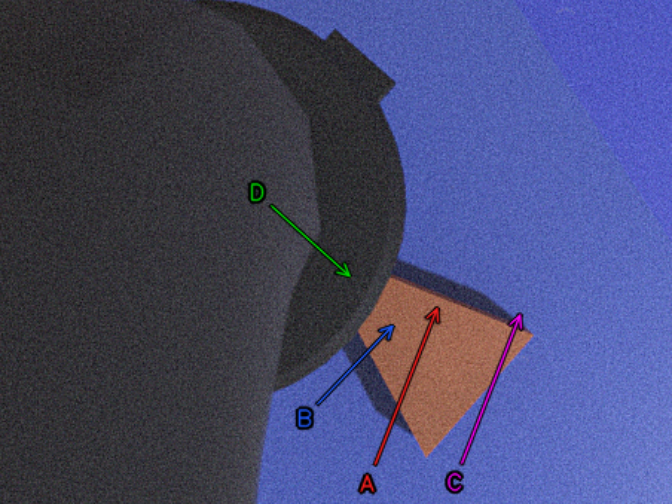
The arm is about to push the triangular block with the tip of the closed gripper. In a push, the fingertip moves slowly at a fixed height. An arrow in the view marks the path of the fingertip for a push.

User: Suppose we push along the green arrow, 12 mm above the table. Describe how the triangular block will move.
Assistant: It slides along with almost no turn.
